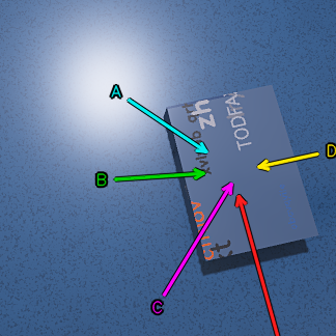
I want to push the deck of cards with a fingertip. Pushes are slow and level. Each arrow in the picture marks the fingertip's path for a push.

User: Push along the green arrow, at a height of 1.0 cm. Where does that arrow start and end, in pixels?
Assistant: From [115, 179] to [203, 173]

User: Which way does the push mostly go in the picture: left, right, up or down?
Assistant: right

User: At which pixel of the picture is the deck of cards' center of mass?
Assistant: [235, 171]

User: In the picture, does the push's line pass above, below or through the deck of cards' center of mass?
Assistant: Through it

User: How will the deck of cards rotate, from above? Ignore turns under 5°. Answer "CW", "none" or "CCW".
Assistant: none
